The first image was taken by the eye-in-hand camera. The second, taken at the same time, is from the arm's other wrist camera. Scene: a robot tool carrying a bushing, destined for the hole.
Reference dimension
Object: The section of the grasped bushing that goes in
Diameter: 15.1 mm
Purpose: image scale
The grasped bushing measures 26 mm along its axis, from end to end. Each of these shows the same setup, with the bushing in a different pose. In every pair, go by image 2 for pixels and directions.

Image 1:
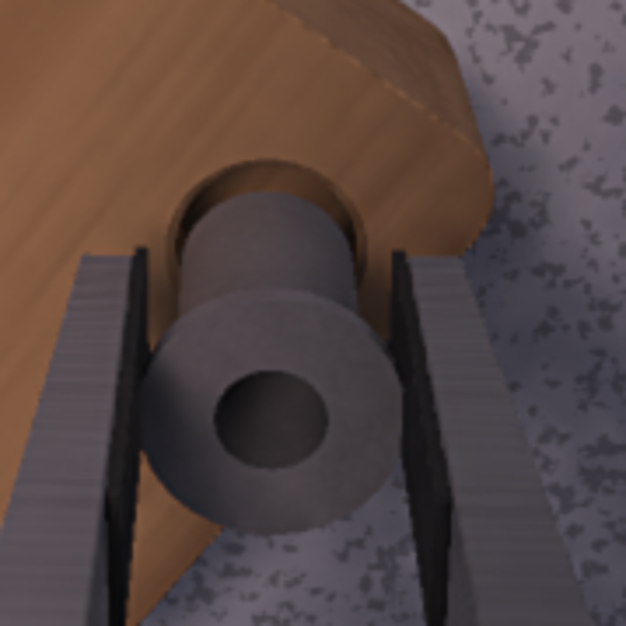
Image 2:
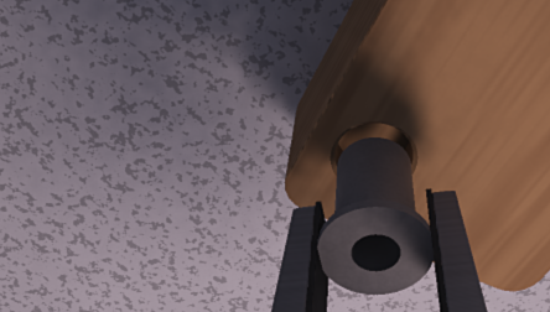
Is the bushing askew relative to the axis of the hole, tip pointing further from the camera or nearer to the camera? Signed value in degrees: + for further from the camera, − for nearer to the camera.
0
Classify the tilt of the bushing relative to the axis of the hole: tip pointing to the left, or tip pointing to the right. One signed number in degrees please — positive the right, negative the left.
0
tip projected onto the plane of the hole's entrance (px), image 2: (374,159)

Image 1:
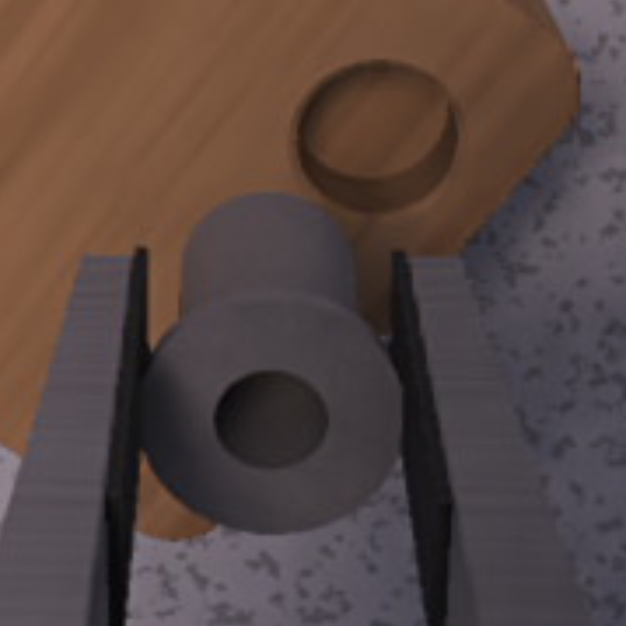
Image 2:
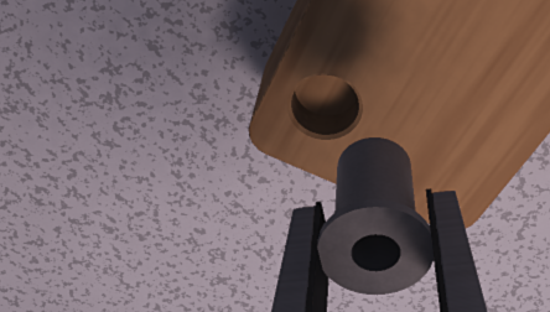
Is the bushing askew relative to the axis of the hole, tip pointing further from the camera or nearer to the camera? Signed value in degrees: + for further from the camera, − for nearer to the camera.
0
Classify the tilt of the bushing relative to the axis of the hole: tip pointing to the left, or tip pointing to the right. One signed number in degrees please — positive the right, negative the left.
0
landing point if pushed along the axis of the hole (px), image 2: (372,100)
